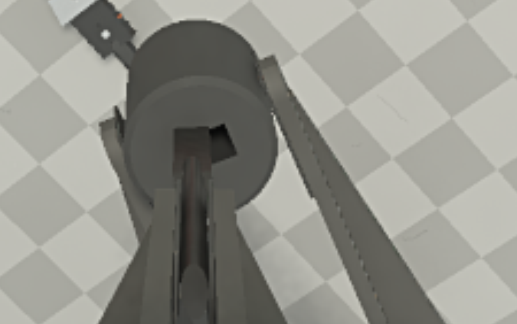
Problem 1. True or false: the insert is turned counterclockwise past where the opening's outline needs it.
False
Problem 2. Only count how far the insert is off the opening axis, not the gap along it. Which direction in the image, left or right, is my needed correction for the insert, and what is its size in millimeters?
Right, 4 mm
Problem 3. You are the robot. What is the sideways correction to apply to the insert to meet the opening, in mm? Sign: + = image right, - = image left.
+4 mm
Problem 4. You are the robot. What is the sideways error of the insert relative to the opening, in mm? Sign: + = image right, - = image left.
-4 mm
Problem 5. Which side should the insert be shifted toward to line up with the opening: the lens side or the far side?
the far side
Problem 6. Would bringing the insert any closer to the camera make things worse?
Yes
